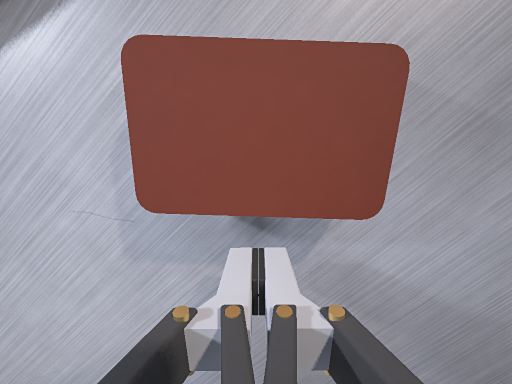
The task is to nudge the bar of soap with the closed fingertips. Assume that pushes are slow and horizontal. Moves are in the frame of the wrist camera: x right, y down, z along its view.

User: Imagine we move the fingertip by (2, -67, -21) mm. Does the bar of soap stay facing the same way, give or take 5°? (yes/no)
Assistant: yes

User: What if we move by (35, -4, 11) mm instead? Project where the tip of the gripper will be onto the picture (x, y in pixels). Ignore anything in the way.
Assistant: (329, 250)

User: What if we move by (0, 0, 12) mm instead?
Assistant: (258, 257)

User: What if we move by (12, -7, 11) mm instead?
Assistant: (282, 244)

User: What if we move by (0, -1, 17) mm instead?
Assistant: (257, 252)
